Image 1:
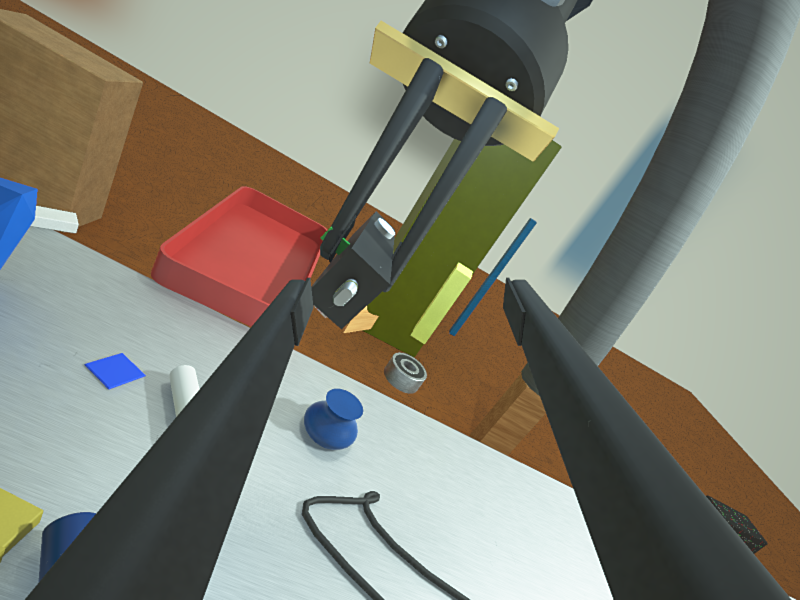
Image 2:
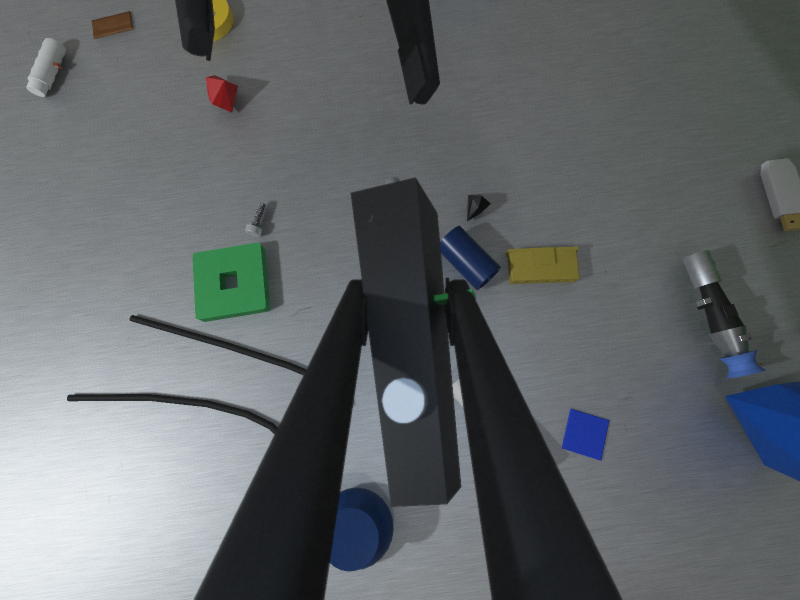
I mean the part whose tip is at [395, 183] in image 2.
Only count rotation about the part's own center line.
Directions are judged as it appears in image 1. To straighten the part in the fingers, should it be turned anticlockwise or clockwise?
anticlockwise

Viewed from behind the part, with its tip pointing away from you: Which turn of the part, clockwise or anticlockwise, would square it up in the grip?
clockwise
